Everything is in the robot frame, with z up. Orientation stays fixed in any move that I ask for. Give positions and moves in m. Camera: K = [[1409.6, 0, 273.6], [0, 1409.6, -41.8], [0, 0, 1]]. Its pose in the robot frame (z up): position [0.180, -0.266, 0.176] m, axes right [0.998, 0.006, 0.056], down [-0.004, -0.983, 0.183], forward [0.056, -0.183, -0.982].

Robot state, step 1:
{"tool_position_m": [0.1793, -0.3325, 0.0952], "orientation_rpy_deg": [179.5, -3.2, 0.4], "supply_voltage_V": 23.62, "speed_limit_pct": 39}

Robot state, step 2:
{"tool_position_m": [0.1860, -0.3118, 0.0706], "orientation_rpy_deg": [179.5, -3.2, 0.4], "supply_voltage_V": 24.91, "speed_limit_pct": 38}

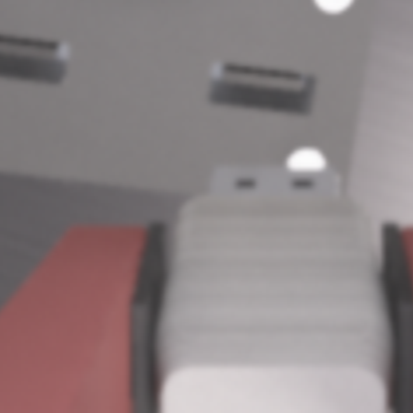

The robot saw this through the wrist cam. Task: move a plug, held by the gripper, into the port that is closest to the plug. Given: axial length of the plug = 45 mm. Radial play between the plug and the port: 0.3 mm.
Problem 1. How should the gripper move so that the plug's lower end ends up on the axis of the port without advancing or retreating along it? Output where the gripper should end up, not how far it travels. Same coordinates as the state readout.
[0.1864, -0.3112, 0.0706]

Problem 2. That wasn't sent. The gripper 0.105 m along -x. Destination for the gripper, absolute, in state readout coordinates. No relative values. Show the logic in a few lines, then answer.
Now at [0.1860, -0.3118, 0.0706]
Move by [-0.1050, 0.0000, 0.0000]
x: 0.1860 - 0.1050 = 0.0810
y: -0.3118 + 0.0000 = -0.3118
z: 0.0706 + 0.0000 = 0.0706
=> [0.0810, -0.3118, 0.0706]

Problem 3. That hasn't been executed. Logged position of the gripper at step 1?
[0.1793, -0.3325, 0.0952]
